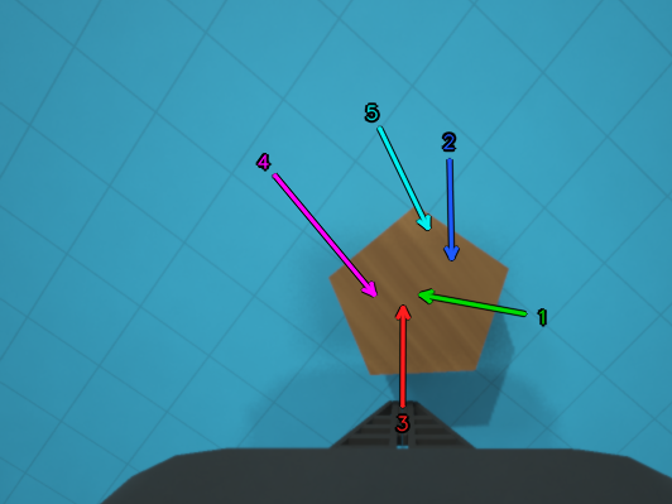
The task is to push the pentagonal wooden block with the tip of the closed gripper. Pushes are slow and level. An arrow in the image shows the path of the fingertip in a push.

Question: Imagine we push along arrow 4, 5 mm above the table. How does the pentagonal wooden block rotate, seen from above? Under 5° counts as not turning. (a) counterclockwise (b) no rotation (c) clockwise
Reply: a
